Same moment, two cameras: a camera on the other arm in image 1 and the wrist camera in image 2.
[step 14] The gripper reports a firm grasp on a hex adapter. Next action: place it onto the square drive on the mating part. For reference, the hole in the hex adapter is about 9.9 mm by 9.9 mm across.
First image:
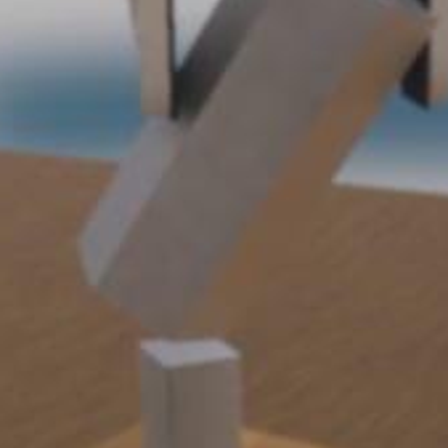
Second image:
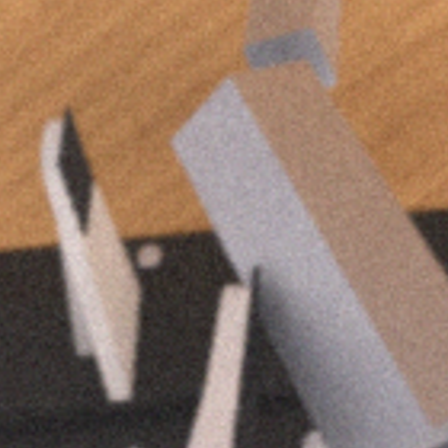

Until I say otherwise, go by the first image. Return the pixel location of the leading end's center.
(149, 291)

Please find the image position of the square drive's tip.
(188, 349)

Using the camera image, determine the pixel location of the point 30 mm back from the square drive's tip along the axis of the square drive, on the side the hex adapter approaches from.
(180, 100)

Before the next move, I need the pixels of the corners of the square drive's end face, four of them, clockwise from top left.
(137, 342), (209, 332), (241, 355), (166, 367)

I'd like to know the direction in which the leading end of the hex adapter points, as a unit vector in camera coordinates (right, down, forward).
[-0.44, 0.81, 0.39]

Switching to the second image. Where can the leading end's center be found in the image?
(249, 119)

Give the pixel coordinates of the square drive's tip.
(290, 65)

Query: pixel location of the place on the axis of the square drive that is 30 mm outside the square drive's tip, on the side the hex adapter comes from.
(270, 259)

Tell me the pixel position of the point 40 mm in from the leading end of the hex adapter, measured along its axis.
(423, 425)

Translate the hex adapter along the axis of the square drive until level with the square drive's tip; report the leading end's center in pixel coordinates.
(255, 75)

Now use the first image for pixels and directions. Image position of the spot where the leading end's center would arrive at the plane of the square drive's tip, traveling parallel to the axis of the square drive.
(151, 354)

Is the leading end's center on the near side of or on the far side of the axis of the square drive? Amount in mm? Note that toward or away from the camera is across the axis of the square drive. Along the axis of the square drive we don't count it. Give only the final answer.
near side, 2 mm

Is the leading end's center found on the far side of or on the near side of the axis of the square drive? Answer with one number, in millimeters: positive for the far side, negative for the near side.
-2

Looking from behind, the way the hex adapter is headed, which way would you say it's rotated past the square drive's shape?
Clockwise.

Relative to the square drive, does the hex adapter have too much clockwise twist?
Yes.

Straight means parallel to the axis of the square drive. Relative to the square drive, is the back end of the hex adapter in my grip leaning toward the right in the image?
Yes

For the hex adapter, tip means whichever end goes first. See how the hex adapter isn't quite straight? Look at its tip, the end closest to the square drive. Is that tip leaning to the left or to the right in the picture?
Left

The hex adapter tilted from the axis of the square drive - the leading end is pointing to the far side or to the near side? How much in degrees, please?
far side, 12.0°

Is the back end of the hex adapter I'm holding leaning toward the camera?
Yes.

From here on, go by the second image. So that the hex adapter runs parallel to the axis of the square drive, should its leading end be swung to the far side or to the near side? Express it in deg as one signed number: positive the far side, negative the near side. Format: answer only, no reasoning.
9.2

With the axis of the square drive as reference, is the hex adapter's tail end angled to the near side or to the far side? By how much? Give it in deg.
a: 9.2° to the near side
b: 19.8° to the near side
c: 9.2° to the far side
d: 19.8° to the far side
c

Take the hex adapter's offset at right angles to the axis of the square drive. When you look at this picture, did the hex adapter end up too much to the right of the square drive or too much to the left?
left
